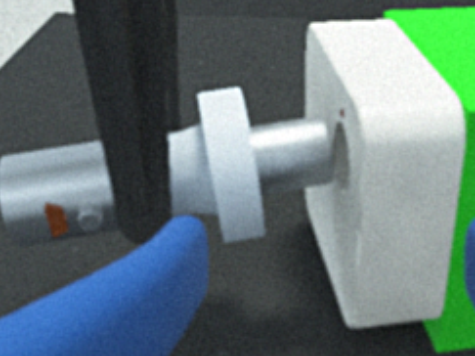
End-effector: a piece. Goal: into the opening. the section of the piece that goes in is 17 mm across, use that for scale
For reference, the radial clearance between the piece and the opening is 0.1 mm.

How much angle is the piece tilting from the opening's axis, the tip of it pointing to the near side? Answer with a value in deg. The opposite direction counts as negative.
+3
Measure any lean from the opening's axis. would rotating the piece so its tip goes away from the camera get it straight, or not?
yes
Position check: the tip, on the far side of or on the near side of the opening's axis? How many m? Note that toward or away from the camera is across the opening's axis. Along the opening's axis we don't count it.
Hard to tell from this view: somewhere between 0.0040 m to the near side and 0.0060 m to the far side. A closer look or another angle would help.
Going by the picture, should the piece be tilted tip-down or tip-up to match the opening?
tip-down
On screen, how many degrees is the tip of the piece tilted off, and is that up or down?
5°, up
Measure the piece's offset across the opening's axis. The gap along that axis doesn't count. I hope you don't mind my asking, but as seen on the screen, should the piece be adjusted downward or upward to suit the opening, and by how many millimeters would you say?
Downward, 1.9 mm
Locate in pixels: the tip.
(326, 149)
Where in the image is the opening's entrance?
(341, 156)
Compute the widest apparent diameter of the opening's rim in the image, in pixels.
70 px
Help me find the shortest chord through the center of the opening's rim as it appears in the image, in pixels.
15 px
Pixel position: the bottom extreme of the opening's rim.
(343, 191)
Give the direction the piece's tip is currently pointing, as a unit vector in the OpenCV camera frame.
[0.97, -0.17, 0.15]
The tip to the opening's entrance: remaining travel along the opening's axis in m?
0.0028 m
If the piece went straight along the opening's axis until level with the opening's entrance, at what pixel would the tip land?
(337, 148)
